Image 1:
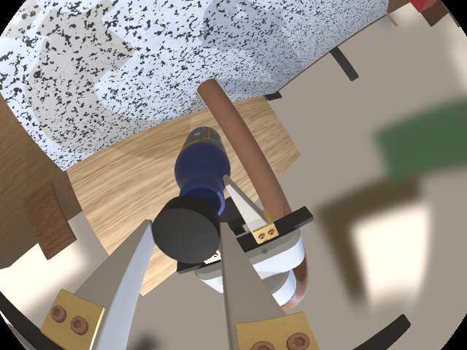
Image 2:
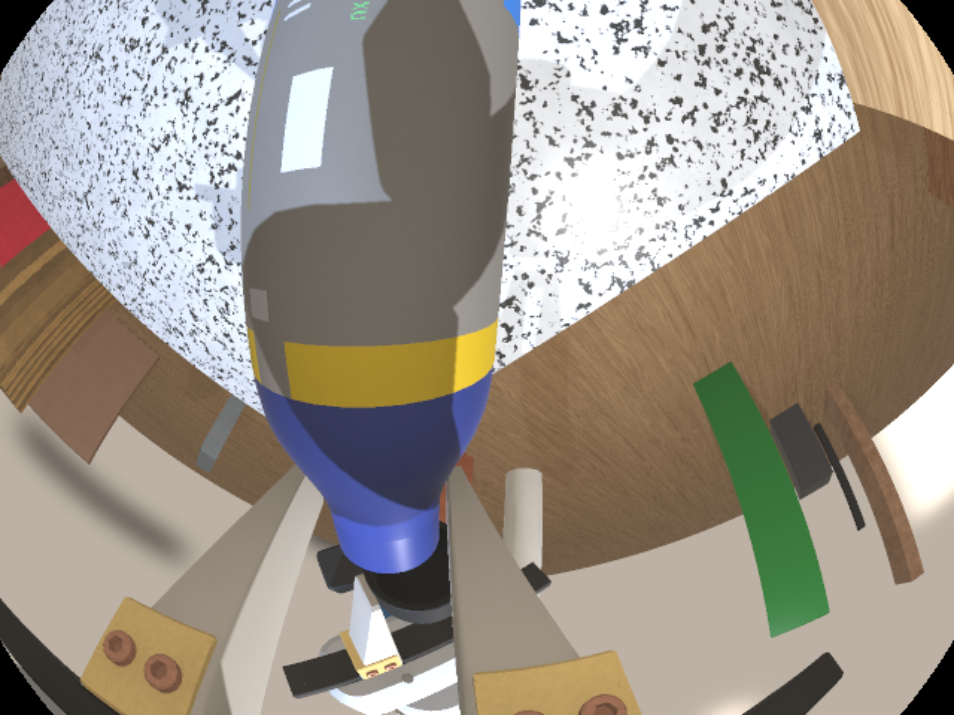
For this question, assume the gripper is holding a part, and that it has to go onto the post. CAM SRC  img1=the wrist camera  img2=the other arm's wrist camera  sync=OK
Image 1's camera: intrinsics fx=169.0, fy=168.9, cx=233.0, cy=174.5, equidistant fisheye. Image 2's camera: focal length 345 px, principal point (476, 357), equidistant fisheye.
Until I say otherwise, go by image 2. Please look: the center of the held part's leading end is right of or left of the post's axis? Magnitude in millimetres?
right, 6.7 mm
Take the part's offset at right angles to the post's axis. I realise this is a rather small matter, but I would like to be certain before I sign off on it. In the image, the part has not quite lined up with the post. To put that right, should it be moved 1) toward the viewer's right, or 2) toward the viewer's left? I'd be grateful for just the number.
2
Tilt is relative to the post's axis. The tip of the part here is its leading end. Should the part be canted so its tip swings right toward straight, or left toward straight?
Right
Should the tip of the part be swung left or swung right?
It should be swung right.
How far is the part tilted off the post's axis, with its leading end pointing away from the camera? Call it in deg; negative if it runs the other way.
-11
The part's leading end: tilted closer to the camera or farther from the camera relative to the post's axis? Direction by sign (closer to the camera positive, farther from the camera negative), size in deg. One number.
11
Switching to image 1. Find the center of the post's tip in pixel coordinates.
(201, 204)
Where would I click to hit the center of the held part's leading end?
(190, 223)
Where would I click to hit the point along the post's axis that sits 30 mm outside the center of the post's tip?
(201, 247)
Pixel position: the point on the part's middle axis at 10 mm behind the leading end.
(185, 234)
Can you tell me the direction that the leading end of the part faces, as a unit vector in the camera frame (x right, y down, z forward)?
[-0.02, -0.28, 0.96]
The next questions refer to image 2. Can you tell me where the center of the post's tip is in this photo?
(388, 534)
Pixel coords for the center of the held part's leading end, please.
(416, 561)
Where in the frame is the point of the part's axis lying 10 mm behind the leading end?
(420, 574)
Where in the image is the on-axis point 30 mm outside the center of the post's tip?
(397, 592)
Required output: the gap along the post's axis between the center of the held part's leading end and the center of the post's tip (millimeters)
10.7 mm
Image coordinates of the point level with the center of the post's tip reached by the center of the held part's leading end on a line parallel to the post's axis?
(415, 537)
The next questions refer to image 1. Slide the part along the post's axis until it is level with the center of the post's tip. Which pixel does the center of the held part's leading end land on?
(191, 210)
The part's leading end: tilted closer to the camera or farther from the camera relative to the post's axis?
farther
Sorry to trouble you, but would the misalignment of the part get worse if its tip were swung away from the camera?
Yes
